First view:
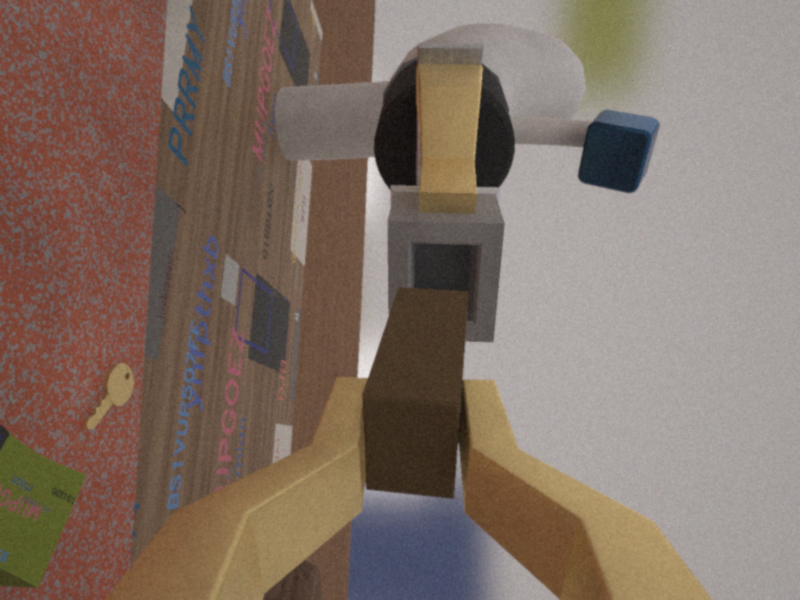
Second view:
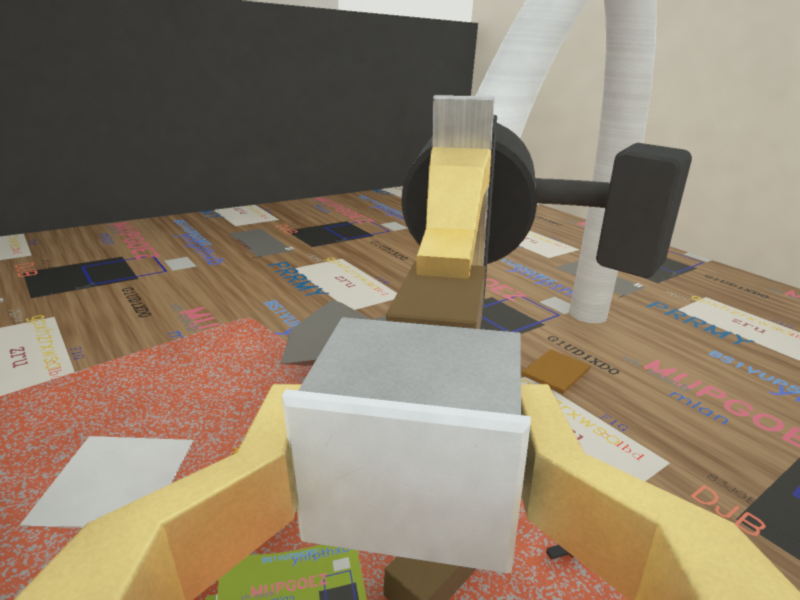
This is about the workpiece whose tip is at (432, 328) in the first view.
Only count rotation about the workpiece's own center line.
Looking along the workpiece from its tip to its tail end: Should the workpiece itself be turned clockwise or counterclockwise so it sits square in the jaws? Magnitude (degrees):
0 deg

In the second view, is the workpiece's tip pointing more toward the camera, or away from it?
toward
